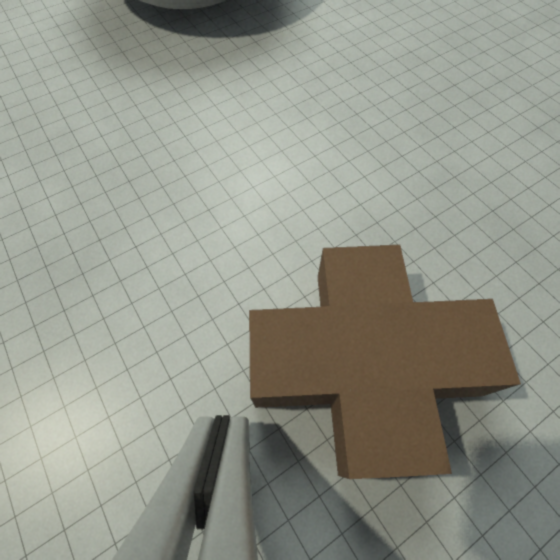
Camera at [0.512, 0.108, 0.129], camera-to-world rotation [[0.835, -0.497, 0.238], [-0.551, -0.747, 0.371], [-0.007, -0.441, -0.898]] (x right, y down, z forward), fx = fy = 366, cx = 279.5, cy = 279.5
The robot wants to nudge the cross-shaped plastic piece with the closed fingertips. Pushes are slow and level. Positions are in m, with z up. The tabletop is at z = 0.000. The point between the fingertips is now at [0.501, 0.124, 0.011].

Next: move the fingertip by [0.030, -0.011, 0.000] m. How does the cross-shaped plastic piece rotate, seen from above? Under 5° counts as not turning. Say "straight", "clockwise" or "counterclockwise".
straight

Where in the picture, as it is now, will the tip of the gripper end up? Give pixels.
[326, 404]

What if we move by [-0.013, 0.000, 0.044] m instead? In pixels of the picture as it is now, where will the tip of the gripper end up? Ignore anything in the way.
[128, 454]

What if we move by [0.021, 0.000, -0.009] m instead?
[283, 394]

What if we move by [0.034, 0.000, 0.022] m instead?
[323, 348]

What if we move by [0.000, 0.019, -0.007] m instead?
[198, 381]
